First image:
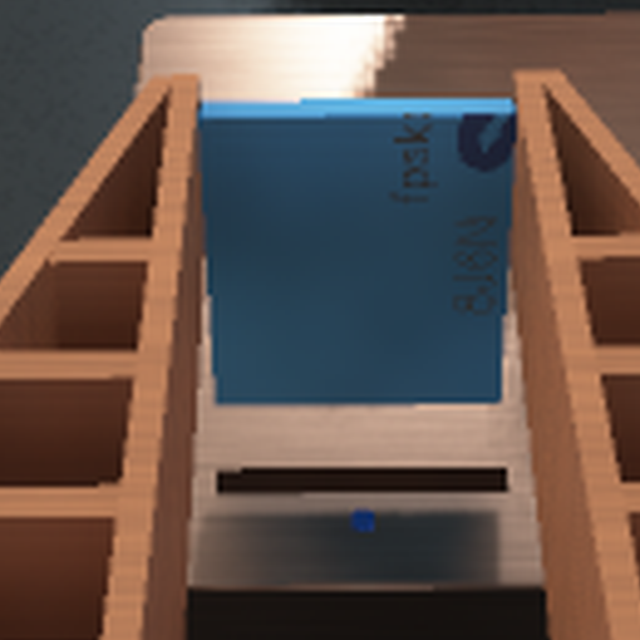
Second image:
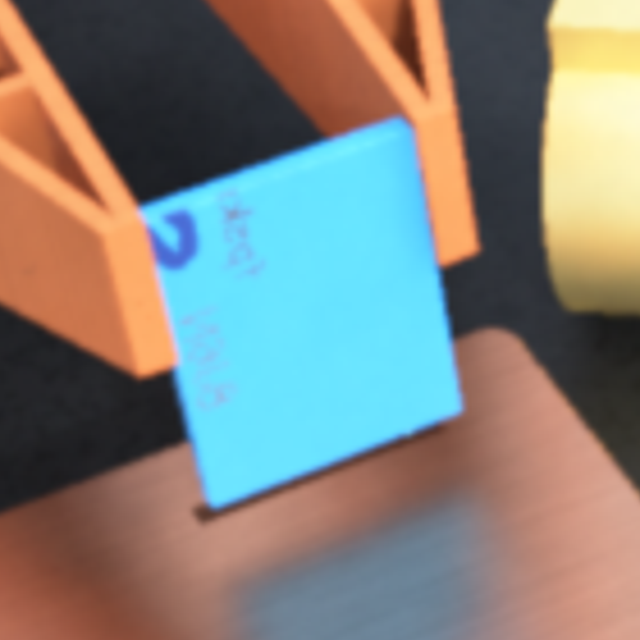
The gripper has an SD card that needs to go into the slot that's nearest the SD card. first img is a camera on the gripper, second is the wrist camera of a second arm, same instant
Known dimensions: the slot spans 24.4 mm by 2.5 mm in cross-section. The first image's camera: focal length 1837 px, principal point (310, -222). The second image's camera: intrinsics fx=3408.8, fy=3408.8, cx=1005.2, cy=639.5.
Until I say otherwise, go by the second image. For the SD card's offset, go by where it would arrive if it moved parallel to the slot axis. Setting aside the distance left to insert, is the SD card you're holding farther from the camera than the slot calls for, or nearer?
Nearer
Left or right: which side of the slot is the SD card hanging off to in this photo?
right
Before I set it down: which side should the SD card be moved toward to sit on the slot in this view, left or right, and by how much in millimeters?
Left, 1.4 millimeters
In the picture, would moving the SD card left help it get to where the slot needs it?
Yes
